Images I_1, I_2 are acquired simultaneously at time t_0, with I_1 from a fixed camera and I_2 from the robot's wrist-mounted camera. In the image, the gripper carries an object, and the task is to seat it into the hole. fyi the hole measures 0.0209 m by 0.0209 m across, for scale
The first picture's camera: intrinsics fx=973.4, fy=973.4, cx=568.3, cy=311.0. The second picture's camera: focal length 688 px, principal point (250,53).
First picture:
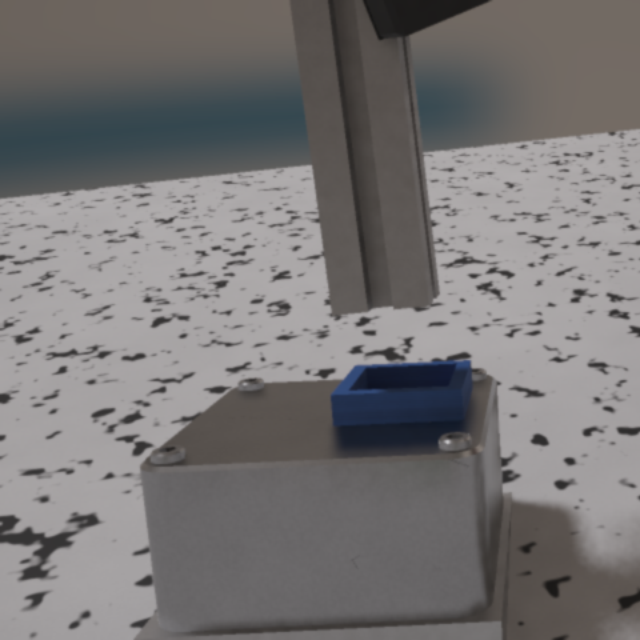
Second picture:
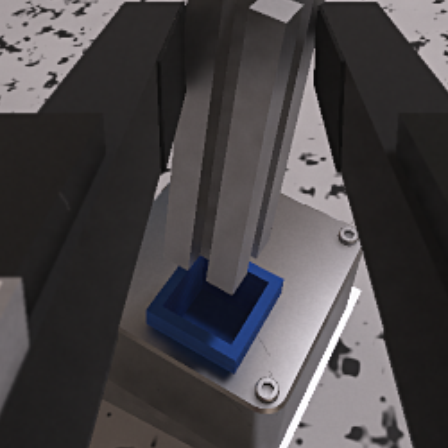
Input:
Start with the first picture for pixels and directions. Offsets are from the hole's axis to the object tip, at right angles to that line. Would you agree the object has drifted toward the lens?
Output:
Yes
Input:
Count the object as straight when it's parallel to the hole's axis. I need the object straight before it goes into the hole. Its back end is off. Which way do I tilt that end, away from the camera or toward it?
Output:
Toward the camera.
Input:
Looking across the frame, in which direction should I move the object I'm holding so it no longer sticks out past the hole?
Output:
To the right.
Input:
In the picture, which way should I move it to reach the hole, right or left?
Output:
right
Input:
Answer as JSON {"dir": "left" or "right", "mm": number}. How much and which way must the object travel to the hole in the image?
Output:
{"dir": "right", "mm": 2.5}
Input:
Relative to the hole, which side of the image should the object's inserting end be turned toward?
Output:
Left
